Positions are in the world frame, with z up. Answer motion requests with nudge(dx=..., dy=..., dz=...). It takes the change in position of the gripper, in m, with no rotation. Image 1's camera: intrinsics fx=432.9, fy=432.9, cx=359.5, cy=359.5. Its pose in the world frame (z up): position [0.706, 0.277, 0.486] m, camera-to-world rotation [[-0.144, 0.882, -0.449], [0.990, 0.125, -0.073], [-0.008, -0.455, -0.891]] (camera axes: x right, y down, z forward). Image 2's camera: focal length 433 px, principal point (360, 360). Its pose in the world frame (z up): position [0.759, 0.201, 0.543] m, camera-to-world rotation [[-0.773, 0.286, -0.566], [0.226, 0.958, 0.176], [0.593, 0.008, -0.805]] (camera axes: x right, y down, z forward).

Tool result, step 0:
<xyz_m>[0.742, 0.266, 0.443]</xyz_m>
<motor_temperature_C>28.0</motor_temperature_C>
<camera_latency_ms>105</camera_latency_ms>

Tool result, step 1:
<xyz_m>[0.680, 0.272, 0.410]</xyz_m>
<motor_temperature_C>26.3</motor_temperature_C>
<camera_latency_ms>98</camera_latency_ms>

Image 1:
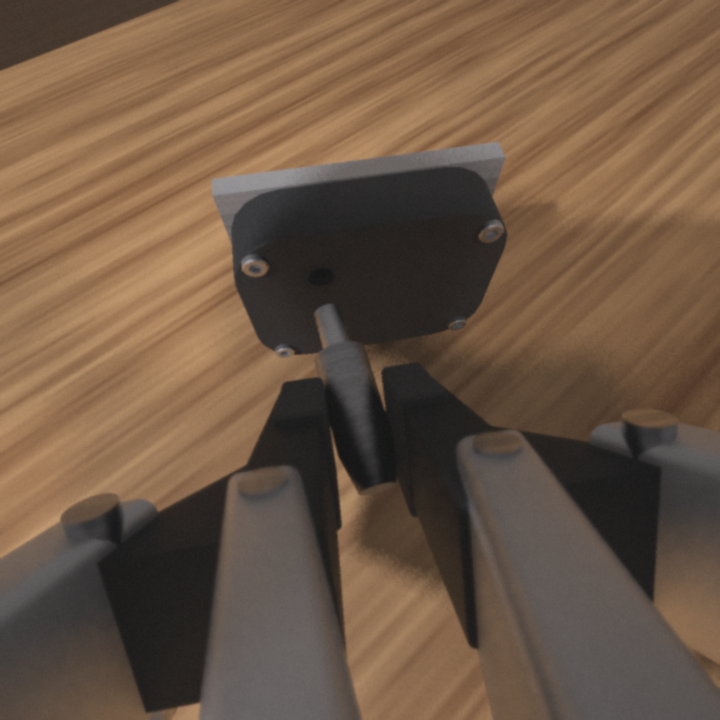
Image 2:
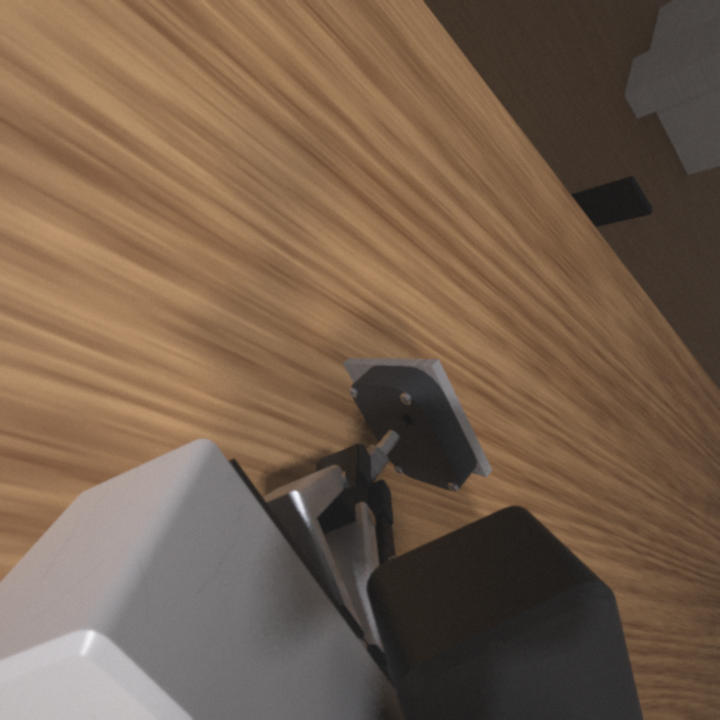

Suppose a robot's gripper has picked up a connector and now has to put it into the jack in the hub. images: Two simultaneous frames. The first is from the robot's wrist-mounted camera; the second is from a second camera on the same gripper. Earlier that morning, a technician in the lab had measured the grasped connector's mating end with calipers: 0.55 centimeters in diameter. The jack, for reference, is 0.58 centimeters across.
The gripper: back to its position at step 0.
nudge(dx=0.062, dy=-0.006, dz=0.033)
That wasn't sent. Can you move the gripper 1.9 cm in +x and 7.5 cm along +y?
nudge(dx=0.019, dy=0.075, dz=0.000)
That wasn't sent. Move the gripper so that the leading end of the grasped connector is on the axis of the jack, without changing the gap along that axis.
nudge(dx=0.000, dy=0.000, dz=0.000)
